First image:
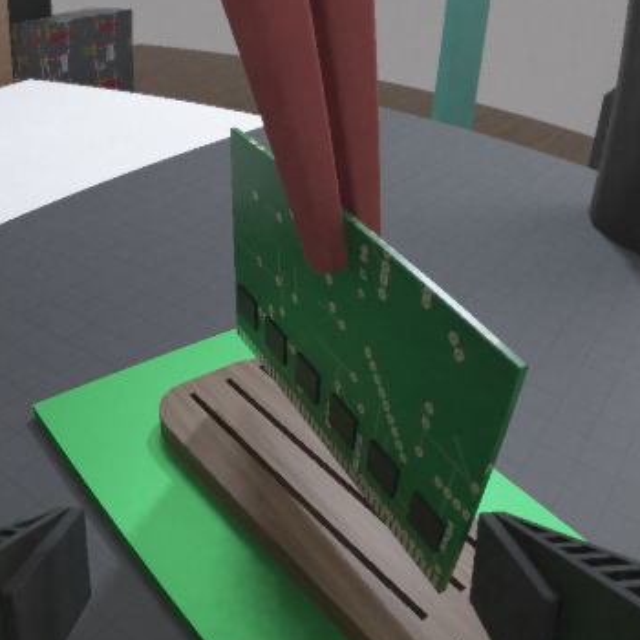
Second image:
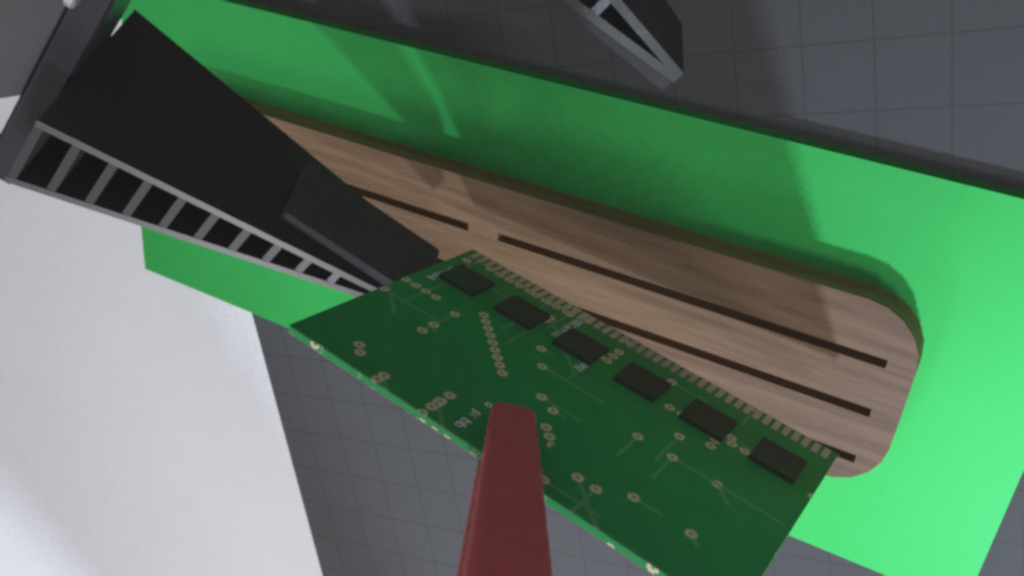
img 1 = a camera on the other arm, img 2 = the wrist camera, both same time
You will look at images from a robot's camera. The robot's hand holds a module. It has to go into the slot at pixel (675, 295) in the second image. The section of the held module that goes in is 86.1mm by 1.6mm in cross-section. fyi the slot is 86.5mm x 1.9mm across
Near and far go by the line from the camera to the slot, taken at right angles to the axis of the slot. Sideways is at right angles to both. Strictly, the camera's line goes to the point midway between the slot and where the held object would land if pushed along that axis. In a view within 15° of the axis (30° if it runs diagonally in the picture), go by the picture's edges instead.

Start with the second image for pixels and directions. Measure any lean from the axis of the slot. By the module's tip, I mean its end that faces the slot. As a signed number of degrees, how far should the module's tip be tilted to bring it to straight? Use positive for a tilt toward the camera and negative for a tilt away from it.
+3°

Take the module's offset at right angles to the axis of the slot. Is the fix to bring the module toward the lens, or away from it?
Toward the lens, 7.2 mm.

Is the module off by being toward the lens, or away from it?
Away from the lens, 7.2 mm.

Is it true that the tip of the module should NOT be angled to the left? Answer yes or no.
no

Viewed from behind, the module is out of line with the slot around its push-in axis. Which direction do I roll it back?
Counterclockwise
